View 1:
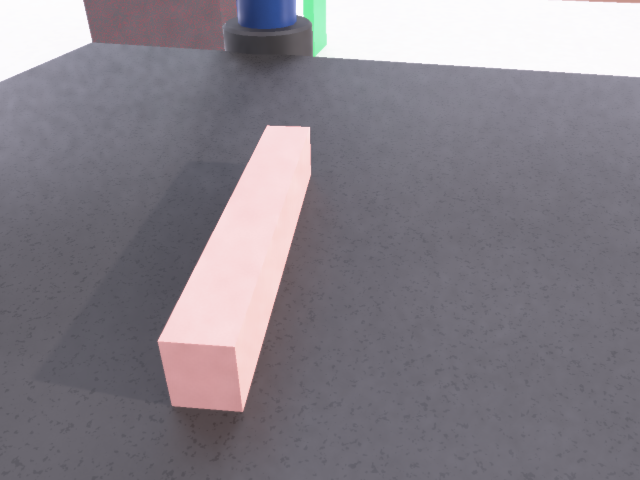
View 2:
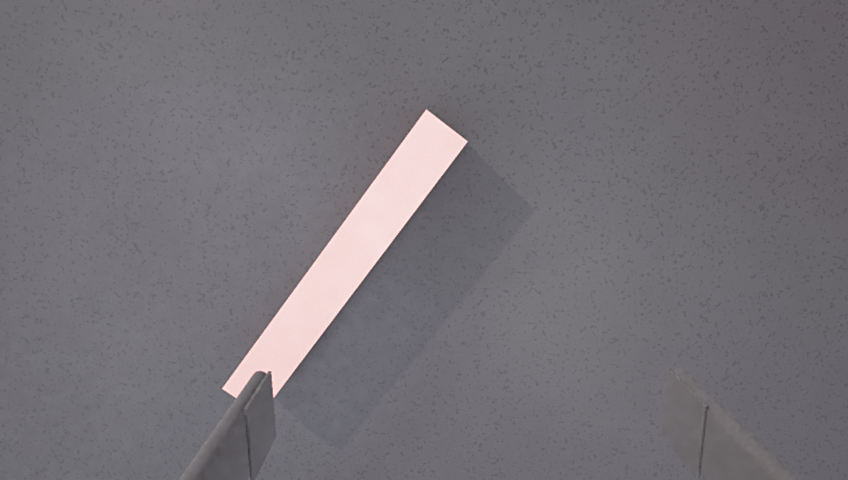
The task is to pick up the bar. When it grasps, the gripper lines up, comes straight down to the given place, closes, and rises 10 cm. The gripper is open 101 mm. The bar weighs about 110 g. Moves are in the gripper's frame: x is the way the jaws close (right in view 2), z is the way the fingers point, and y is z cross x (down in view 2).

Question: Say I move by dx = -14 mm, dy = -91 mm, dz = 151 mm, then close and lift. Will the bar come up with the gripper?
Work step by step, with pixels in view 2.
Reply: Open fingertips: (318, 84) and (520, 82)
Their height above the table: 6 mm
Way in: clear.
Between the pads: nothing. They close 4 mm to the side of it.
Answer: No

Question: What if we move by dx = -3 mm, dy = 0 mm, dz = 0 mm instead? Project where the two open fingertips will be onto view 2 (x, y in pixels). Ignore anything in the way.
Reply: (264, 403) and (654, 401)
